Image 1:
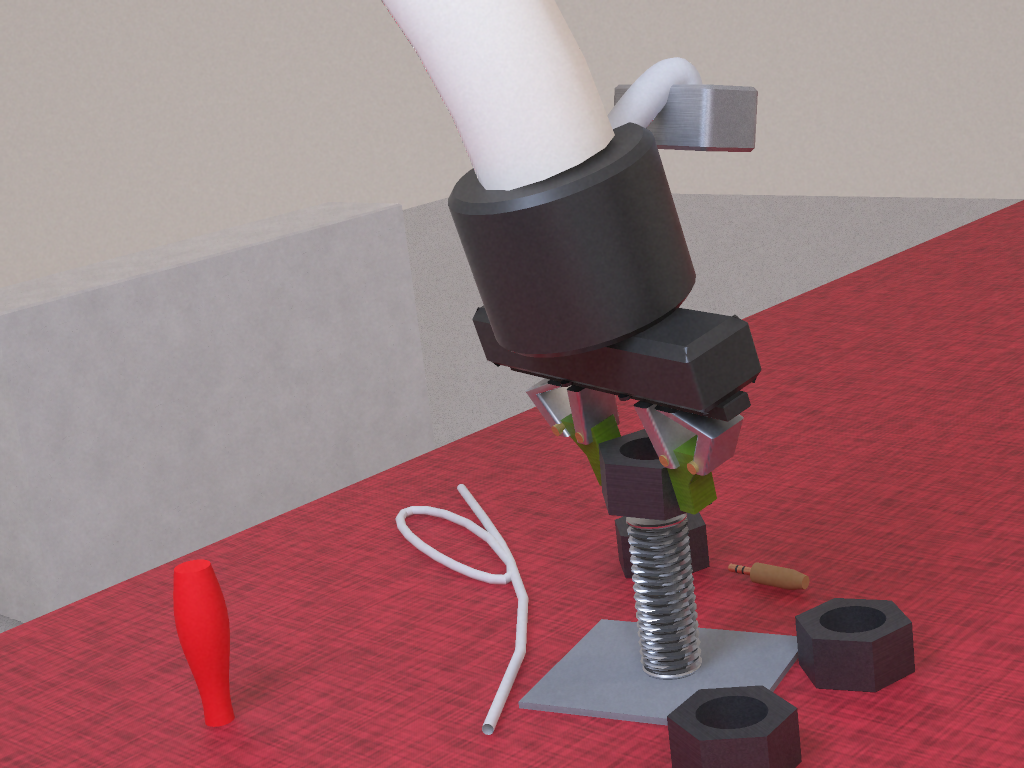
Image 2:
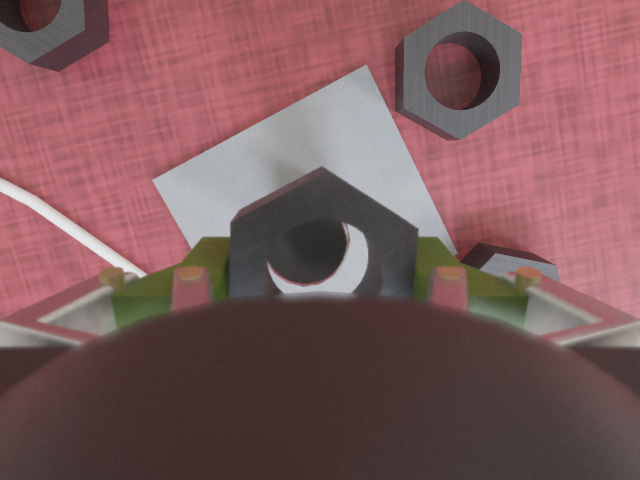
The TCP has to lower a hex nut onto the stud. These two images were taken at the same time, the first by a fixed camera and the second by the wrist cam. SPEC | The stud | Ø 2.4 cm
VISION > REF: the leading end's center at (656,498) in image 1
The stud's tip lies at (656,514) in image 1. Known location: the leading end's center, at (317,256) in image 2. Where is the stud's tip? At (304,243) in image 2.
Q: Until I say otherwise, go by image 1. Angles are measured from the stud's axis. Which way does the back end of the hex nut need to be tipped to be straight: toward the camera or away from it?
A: The back end needs to be tipped away from the camera.
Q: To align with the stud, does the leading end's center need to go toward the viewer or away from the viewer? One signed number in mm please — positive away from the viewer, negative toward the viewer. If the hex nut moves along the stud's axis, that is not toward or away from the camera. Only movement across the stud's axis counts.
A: 3.8
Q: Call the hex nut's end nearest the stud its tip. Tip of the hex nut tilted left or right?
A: Left
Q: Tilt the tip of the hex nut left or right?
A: Right
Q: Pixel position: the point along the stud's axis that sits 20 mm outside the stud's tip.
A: (651,464)
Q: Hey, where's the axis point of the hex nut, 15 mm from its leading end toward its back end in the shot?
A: (653,461)
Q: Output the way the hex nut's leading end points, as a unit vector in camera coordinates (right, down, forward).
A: [0.09, 0.95, 0.30]
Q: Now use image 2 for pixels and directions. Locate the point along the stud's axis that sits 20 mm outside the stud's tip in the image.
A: (302,260)
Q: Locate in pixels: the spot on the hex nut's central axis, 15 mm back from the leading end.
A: (321,272)
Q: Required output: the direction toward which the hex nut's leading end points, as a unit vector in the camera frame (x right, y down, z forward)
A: [-0.06, -0.19, 0.98]
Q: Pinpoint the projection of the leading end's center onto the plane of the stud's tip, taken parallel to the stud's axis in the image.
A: (318,250)
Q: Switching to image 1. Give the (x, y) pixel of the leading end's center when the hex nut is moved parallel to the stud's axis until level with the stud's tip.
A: (658,518)
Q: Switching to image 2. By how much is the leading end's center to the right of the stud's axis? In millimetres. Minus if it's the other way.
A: 3.4
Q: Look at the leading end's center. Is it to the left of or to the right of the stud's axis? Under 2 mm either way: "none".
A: Right
